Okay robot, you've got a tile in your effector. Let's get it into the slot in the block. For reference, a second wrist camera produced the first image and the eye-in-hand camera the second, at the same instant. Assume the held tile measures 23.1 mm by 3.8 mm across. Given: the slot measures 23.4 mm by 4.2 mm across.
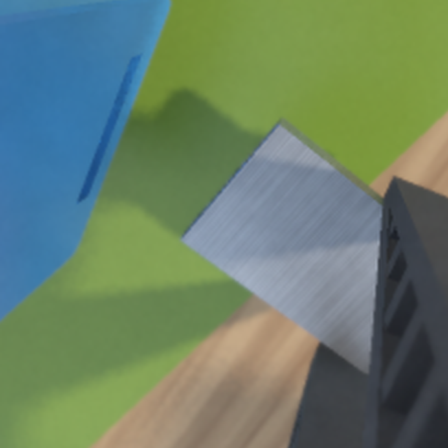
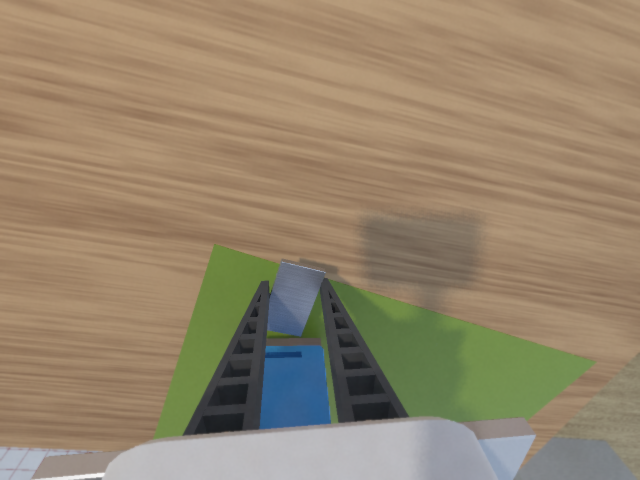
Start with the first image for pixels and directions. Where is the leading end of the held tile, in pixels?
(230, 178)

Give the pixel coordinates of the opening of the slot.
(108, 130)

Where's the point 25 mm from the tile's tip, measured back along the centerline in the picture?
(361, 278)

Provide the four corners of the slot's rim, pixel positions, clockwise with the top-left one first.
(131, 57), (142, 53), (88, 196), (75, 205)

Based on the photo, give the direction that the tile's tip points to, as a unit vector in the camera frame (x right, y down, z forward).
[-0.76, -0.62, -0.21]

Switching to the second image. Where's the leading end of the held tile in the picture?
(280, 330)

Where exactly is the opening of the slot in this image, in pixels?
(281, 354)

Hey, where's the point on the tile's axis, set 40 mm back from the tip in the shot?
(302, 270)

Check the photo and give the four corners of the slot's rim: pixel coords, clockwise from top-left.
(261, 352), (301, 351), (301, 357), (260, 358)

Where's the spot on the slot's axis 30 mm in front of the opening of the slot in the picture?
(281, 315)

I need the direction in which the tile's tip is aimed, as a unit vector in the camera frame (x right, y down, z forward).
[-0.32, 0.87, 0.38]

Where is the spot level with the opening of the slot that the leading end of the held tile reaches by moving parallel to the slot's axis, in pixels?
(280, 353)

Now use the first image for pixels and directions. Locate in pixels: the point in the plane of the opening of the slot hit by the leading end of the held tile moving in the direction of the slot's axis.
(112, 125)

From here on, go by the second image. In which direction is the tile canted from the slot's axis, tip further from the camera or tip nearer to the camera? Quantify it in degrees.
nearer, 4 deg

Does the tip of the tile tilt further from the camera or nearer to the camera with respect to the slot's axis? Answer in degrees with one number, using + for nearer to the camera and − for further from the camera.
+4

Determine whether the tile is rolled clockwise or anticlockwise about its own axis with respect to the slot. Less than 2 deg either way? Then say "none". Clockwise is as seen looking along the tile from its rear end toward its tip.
none

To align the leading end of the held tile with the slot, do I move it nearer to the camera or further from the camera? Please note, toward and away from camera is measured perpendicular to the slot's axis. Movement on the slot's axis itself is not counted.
nearer

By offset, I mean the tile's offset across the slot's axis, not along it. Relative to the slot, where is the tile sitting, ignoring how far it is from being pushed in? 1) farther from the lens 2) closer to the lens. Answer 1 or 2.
1

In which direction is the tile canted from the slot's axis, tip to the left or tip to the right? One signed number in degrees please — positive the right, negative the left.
-16

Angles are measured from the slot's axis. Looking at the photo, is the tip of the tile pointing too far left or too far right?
It's pointing too far left.

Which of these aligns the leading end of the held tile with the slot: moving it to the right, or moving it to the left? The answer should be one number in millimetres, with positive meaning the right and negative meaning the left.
+0.5

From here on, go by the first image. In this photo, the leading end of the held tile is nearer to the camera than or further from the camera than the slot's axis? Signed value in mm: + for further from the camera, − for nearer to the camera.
+0.7
